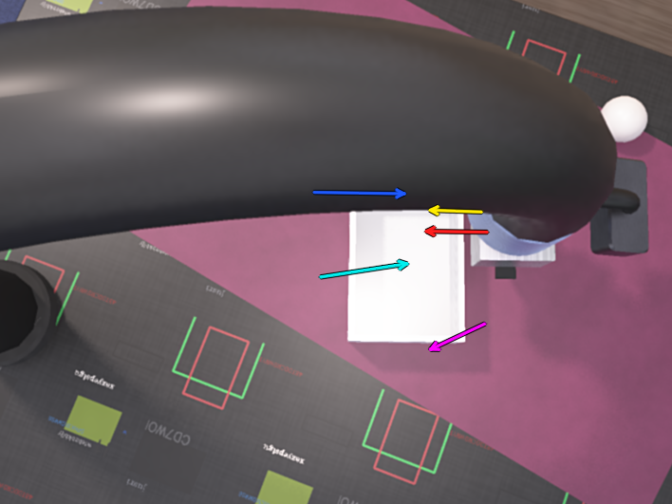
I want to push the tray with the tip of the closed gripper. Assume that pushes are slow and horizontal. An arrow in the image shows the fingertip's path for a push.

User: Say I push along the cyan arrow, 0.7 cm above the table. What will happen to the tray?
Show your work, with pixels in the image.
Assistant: The push goes from [320, 276] to [406, 263].
In the image, it goes mostly right.
The center of mass is at [403, 262].
The push's line passes through the center of mass.
Pushing right, through the center of mass, slides it with almost no turn.
Answer: It slides along with almost no turn.
